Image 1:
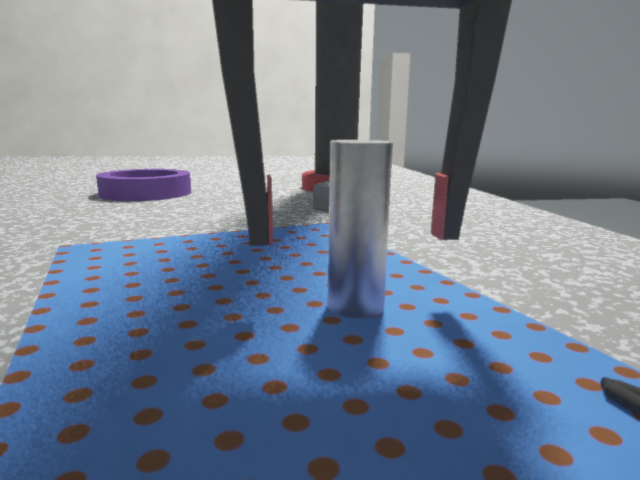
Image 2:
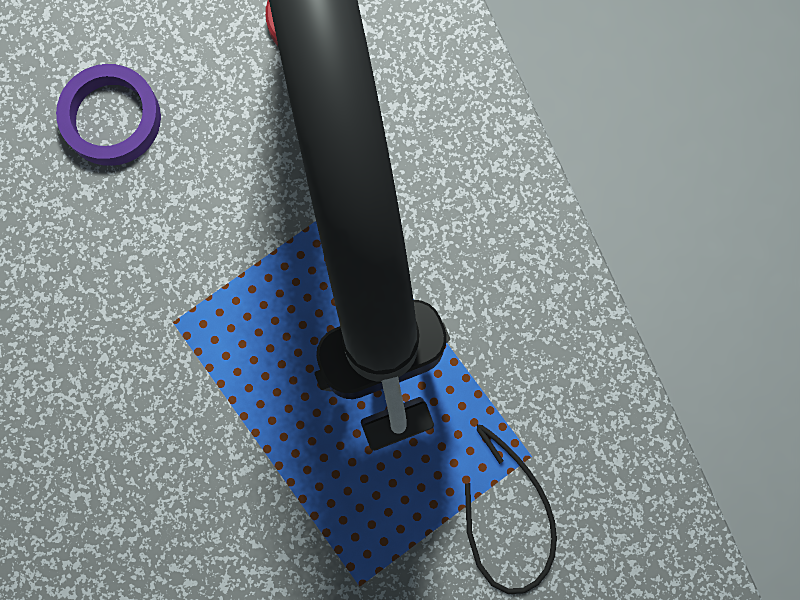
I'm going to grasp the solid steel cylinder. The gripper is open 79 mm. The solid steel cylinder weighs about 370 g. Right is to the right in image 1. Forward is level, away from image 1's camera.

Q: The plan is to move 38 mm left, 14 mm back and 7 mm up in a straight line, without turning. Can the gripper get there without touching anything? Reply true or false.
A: false
